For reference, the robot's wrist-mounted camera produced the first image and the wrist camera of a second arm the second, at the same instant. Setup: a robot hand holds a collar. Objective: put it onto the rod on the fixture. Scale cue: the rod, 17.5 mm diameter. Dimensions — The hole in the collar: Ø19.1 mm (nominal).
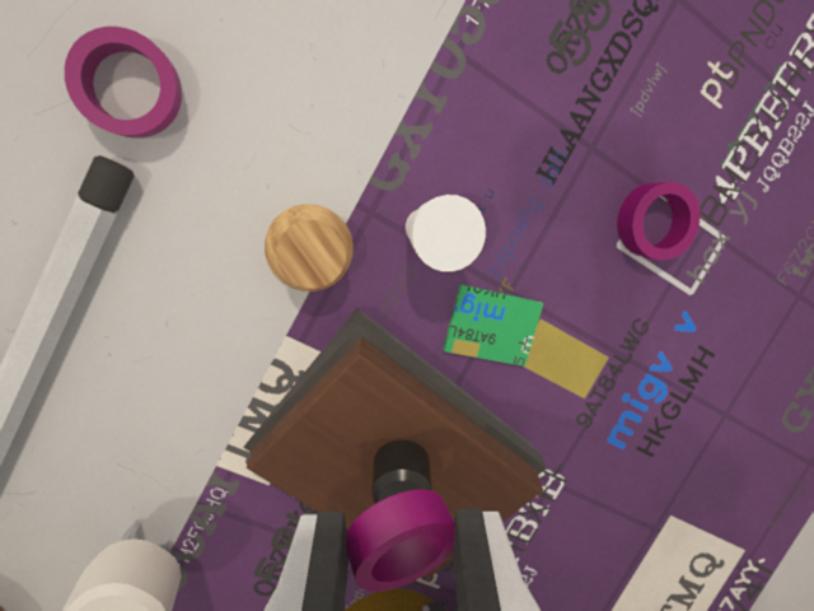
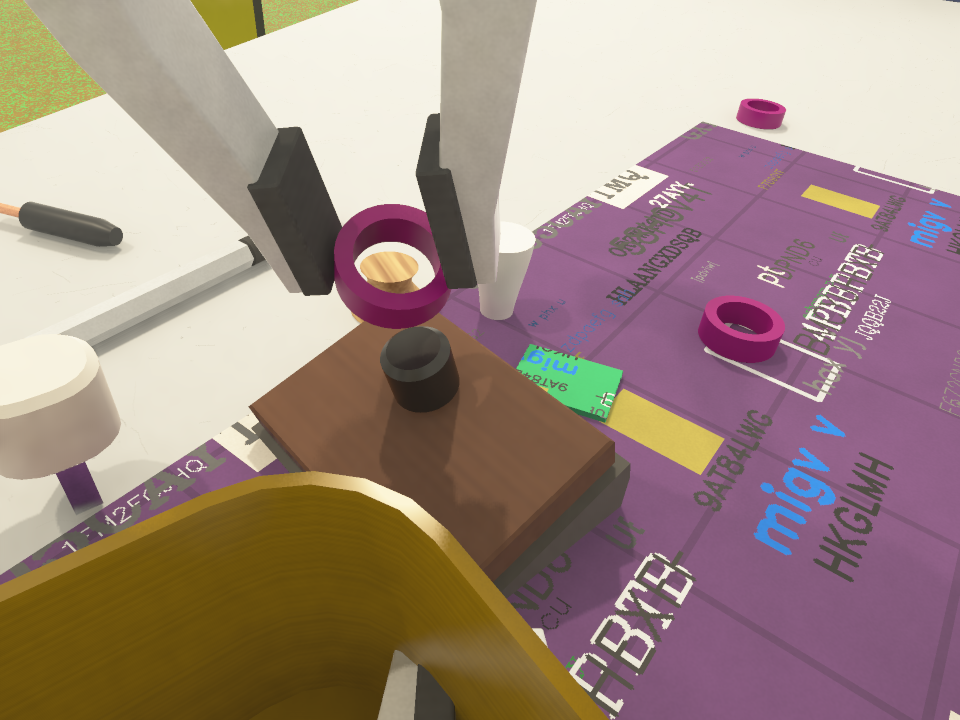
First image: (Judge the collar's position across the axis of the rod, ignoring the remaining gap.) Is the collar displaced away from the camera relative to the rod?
No
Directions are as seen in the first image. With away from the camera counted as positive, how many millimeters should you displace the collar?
8 mm
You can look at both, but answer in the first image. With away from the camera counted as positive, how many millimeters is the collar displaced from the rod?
-8 mm
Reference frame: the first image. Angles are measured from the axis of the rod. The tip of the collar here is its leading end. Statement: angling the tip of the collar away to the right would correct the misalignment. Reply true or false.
true
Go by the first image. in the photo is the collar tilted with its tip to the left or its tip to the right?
left
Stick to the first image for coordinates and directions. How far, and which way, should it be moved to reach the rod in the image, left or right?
2 mm right
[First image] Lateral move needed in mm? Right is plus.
2 mm
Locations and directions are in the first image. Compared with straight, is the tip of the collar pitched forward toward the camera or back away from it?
The tip is pitched forward toward the camera.
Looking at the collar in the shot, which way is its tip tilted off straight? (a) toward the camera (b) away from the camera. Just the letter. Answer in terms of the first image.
a
